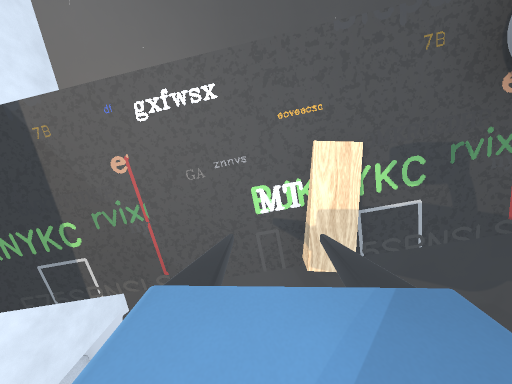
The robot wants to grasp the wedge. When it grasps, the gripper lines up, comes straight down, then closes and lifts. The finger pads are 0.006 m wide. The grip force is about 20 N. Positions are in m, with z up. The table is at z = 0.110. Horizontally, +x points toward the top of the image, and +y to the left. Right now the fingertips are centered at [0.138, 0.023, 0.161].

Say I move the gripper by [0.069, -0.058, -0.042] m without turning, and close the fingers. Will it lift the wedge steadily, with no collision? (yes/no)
no

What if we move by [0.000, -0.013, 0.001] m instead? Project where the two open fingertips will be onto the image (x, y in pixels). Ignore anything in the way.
[251, 238] and [339, 238]

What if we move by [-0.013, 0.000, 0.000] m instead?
[234, 252] and [318, 253]

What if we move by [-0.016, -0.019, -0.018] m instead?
[259, 245] and [334, 245]

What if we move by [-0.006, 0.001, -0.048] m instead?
[240, 221] and [304, 220]
